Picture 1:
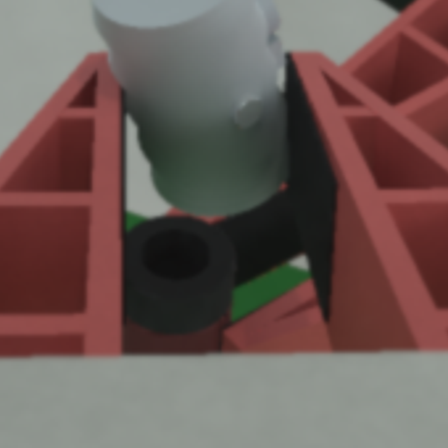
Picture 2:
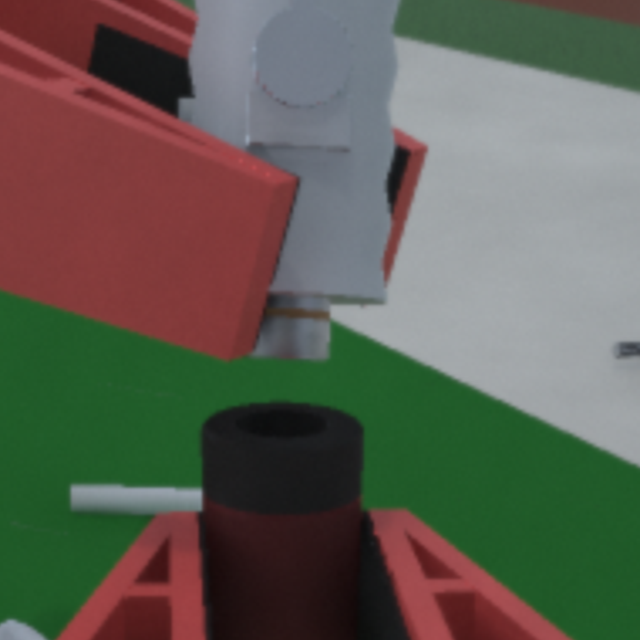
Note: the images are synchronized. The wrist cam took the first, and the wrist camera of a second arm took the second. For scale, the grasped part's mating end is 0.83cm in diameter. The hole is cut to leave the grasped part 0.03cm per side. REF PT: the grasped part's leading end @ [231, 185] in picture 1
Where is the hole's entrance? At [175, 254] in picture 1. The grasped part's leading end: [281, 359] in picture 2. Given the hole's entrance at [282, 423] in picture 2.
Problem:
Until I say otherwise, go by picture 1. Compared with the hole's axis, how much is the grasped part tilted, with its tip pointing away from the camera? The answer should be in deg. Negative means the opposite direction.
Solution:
8
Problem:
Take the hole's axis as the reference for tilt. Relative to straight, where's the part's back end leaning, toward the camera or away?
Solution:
It's leaning toward the camera.
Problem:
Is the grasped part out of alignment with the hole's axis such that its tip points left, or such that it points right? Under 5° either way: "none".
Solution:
right
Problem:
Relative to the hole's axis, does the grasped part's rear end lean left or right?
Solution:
left
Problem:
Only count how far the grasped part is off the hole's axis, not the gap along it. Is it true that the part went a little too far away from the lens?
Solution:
Yes
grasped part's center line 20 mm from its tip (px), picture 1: [197, 74]
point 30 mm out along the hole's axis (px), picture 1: [182, 64]
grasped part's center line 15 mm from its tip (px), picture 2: [288, 186]
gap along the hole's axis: 0.8 cm
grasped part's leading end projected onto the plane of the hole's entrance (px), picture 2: [280, 449]
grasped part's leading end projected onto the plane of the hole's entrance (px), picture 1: [227, 232]
